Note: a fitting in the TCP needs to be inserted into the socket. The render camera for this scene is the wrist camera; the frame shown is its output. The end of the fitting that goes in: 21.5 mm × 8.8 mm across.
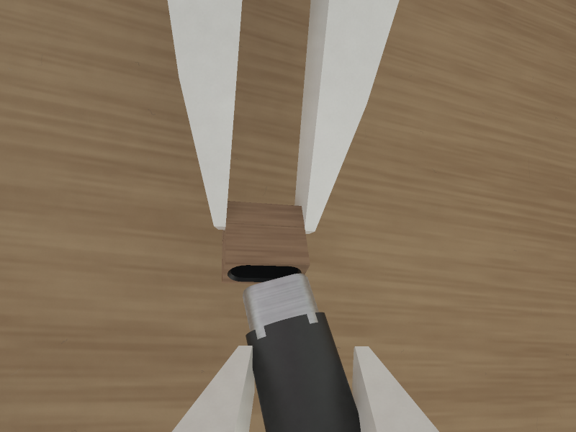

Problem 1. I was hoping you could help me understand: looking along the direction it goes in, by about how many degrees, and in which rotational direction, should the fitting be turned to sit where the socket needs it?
15° clockwise
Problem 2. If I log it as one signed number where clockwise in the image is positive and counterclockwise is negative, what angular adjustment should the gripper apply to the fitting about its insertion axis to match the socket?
15°
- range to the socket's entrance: 12.2 cm
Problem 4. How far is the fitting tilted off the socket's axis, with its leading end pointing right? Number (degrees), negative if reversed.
-10
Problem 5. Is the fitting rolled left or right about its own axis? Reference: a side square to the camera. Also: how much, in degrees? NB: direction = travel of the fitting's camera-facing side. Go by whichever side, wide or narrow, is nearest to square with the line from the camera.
right, 3 degrees
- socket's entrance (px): (265, 274)
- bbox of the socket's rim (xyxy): [230, 266, 298, 281]
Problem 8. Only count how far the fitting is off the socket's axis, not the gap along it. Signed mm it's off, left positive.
-3 mm
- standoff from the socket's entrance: 4 mm
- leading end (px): (274, 284)
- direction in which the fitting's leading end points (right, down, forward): [-0.27, -0.80, 0.53]
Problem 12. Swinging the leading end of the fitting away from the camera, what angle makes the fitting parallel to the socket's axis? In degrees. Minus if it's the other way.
2
